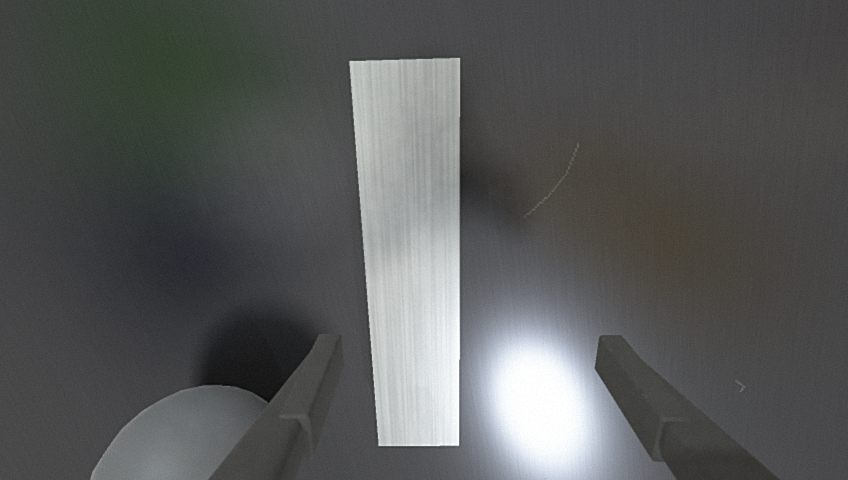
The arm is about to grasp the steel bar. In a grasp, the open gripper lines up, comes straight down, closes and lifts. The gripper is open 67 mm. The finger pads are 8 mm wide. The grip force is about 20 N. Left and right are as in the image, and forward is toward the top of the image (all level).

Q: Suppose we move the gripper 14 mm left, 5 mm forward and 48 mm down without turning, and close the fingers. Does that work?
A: Yes

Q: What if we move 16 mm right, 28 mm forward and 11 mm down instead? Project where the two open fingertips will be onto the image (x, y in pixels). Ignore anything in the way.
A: (404, 238) and (655, 238)

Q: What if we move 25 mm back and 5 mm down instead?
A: (351, 412) and (577, 414)

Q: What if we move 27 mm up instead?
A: (314, 429) and (649, 431)

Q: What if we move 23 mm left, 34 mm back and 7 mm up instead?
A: (264, 470) and (505, 472)

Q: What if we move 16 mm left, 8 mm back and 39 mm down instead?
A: (323, 307) and (508, 307)

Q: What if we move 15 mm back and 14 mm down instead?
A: (355, 368) and (572, 369)

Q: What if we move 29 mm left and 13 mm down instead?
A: (253, 325) and (478, 326)
